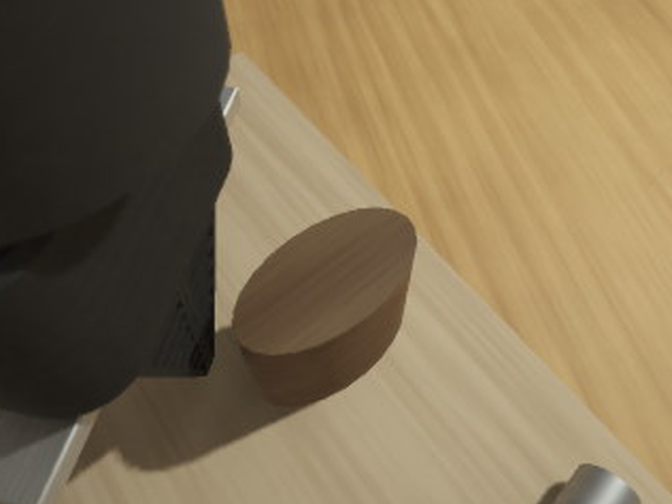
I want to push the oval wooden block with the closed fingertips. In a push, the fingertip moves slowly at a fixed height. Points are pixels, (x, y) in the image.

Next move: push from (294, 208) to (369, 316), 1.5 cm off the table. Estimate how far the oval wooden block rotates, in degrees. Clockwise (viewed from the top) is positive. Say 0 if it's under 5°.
55
